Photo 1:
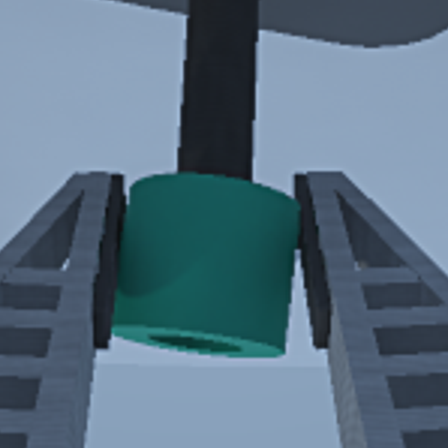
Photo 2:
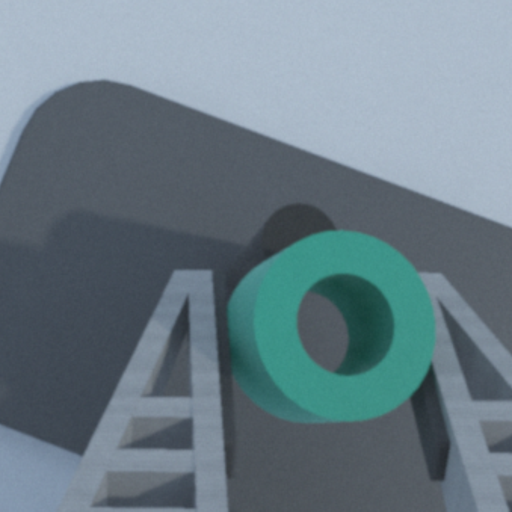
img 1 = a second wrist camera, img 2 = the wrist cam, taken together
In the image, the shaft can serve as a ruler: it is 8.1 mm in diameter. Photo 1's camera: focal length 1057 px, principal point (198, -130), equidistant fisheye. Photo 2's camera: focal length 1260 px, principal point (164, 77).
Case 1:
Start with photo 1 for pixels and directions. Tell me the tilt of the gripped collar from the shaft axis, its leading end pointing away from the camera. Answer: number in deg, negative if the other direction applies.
1
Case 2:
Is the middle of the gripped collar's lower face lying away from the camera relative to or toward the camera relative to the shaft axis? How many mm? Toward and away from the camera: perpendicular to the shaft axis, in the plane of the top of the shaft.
toward, 9.8 mm
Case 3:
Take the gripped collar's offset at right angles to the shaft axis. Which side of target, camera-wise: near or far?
Near.
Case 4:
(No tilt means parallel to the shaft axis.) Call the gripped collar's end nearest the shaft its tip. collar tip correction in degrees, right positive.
-4
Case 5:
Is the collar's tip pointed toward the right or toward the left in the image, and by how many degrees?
Toward the right, 4°
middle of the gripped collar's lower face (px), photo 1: (215, 198)
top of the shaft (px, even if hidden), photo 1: (213, 198)
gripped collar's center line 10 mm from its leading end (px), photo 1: (201, 299)
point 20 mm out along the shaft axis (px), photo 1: (202, 386)
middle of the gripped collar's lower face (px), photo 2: (304, 336)
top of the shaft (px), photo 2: (300, 241)
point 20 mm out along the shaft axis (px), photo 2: (340, 203)
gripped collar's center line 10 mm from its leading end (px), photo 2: (332, 328)
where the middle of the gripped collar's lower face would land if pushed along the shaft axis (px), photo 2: (300, 338)
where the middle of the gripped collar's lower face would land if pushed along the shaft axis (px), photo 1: (216, 174)
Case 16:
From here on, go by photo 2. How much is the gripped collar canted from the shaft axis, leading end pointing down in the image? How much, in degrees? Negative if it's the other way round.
-1
